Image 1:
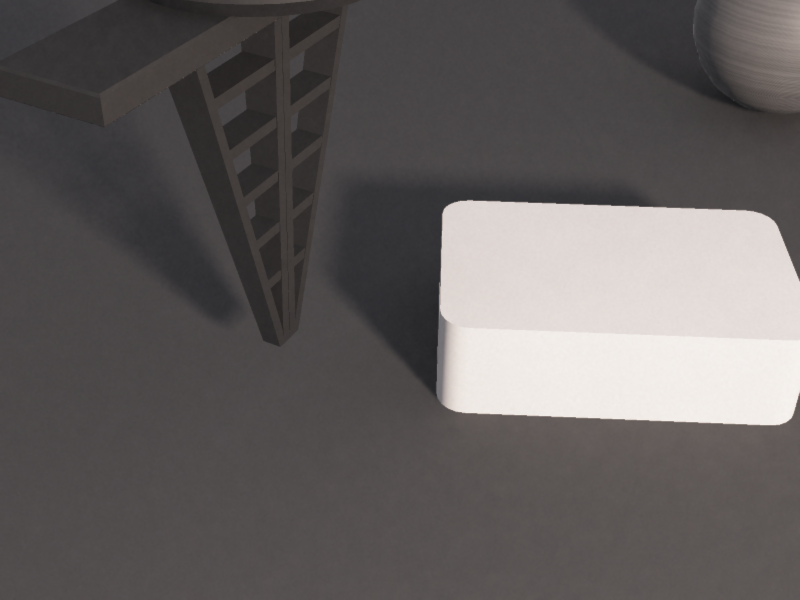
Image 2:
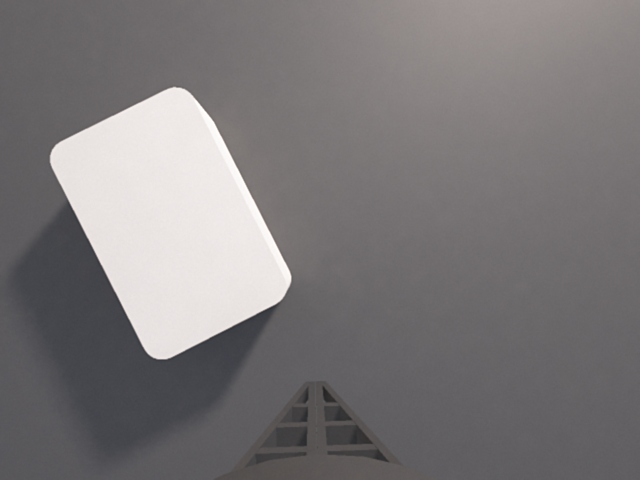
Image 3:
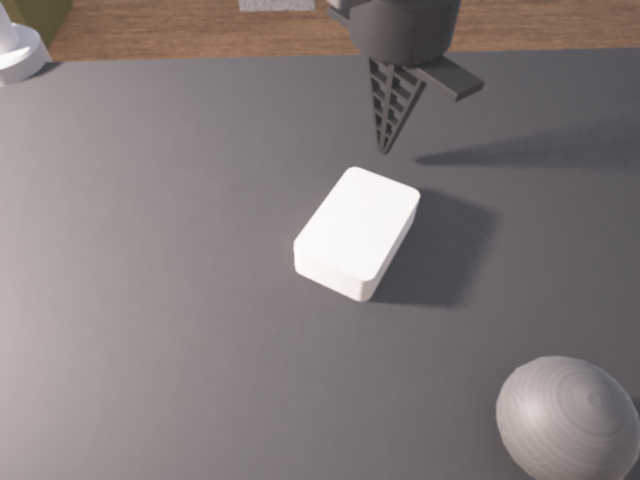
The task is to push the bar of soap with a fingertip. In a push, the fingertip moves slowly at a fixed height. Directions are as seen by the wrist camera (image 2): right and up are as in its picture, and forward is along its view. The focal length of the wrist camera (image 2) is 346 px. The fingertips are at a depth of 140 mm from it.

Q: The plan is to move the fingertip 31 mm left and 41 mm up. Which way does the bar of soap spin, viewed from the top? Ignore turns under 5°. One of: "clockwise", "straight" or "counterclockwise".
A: straight

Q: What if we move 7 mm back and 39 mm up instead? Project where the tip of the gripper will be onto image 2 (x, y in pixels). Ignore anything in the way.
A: (315, 293)
